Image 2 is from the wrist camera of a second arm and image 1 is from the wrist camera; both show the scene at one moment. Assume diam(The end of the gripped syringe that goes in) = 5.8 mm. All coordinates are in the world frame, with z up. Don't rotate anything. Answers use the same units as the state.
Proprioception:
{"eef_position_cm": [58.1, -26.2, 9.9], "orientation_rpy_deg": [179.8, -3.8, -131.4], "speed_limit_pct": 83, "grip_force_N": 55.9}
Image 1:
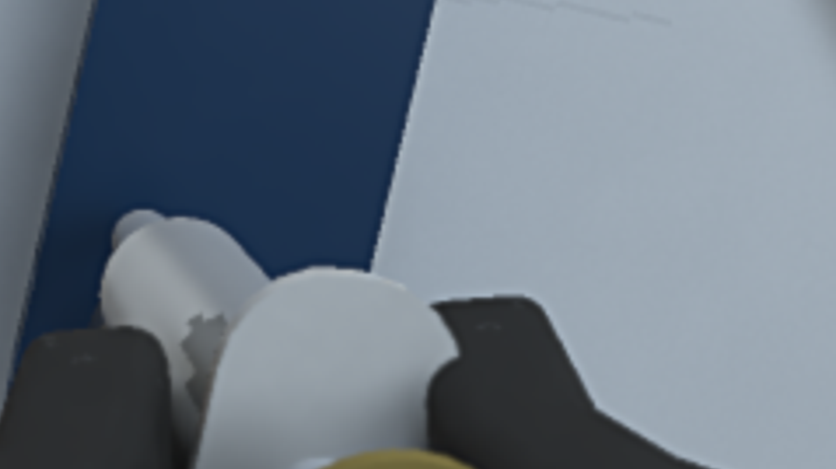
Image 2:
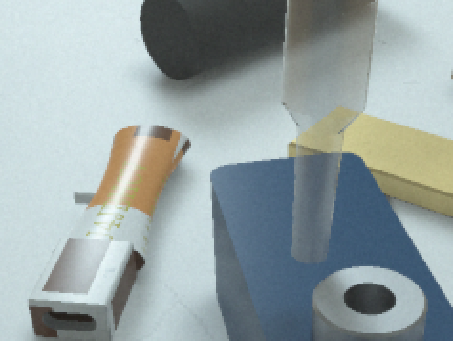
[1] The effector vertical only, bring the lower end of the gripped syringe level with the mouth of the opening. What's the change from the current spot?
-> [0.0, 0.0, 0.0]

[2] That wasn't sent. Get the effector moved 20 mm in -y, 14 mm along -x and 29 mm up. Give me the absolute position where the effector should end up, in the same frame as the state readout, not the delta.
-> [56.7, -28.2, 12.8]
